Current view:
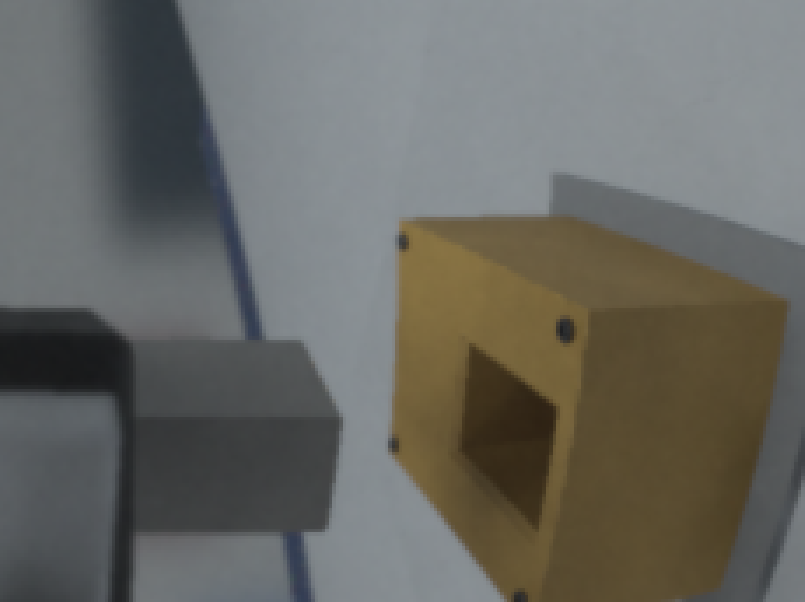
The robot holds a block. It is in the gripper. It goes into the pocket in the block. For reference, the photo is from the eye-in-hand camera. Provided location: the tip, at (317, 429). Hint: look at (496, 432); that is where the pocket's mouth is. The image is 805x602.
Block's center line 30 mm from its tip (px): (173, 429)
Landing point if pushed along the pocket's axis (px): (498, 410)
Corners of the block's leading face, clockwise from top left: (304, 344), (343, 418), (328, 525), (296, 437)
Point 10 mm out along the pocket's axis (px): (458, 437)
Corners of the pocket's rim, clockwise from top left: (462, 342), (553, 410), (532, 535), (452, 449)

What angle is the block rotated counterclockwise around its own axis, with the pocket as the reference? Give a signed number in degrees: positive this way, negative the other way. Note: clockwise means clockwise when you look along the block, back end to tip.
-3

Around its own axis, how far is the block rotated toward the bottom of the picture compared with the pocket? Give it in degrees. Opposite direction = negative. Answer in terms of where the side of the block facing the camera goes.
3
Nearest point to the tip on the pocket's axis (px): (317, 452)
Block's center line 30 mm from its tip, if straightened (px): (175, 442)

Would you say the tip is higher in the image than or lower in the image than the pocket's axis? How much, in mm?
Higher, 4.8 mm

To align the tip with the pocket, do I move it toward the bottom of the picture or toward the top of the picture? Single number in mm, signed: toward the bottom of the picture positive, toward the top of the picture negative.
4.8

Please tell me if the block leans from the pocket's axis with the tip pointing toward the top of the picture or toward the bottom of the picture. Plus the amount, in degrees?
Down, 5°

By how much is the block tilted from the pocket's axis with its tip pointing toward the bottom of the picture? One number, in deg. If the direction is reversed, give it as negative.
5

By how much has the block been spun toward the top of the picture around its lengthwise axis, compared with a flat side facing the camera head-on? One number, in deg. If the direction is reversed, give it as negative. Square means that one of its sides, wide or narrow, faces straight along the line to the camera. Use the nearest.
-27
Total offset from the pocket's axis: 5.1 mm
